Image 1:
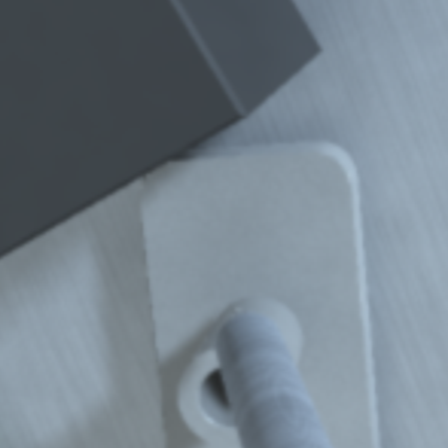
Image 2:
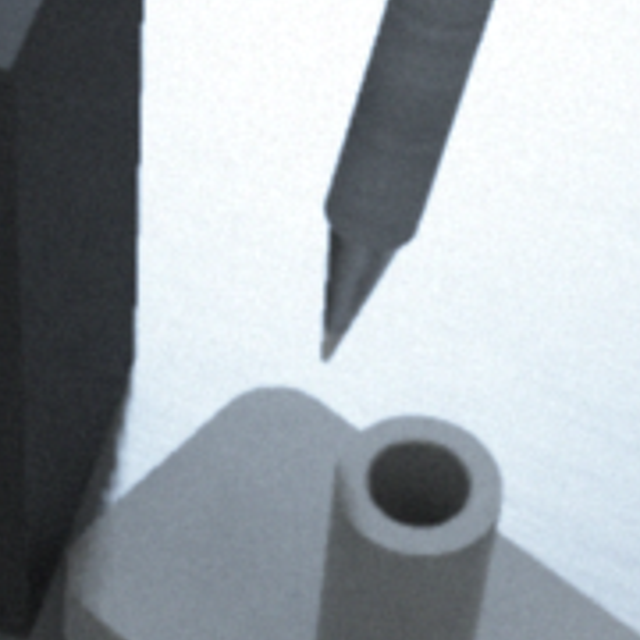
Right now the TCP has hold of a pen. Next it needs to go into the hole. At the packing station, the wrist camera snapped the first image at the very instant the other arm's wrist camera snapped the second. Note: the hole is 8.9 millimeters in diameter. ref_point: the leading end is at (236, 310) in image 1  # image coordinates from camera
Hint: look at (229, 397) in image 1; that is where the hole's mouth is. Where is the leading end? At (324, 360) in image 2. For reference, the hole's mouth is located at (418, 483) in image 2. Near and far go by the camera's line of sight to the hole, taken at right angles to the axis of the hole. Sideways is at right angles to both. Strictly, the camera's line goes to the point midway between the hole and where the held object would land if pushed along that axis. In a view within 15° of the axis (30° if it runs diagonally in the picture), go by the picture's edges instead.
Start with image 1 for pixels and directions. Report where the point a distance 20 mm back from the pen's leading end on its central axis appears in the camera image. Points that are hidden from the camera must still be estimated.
(251, 351)

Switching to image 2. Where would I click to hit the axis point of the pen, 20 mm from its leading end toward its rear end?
(379, 190)

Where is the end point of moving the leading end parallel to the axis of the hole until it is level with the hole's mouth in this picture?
(322, 379)

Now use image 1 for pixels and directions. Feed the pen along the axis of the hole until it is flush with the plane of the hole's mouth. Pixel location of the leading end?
(240, 305)

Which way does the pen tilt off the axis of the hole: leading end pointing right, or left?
Left

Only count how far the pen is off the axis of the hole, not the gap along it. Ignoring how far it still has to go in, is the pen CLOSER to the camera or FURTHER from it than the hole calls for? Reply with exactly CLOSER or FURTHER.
CLOSER

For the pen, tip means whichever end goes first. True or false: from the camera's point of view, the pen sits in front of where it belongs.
True

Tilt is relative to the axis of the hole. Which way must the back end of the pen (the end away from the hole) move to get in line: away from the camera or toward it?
Away from the camera

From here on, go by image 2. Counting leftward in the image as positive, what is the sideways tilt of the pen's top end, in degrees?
-8.4°

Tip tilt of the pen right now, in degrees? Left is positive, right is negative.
+8.4°
